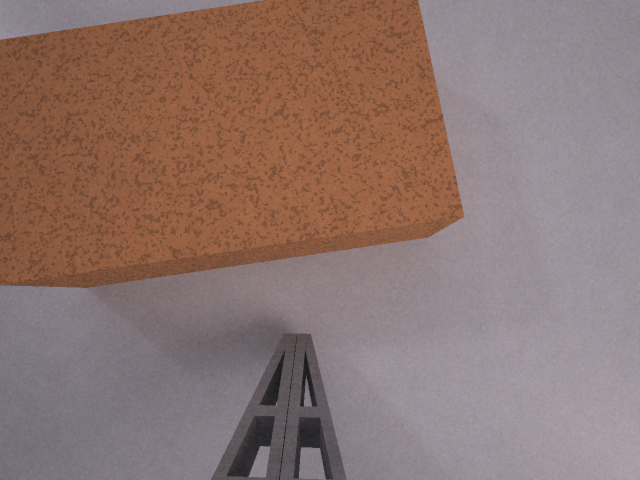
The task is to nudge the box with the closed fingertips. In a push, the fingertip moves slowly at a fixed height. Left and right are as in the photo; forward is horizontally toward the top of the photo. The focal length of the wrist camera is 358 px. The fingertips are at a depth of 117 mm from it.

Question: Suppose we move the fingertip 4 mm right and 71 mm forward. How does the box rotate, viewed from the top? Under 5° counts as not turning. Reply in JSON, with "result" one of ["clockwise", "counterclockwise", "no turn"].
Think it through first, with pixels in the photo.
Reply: The push goes from (297, 345) to (312, 141).
In the photo, it goes mostly up.
The center of mass is at (233, 148). Projected to the push's height, it's at (242, 161).
The push's line passes right of the center of mass.
Pushing up, right of the center of mass, turns it counterclockwise.
Answer: {"result": "counterclockwise"}
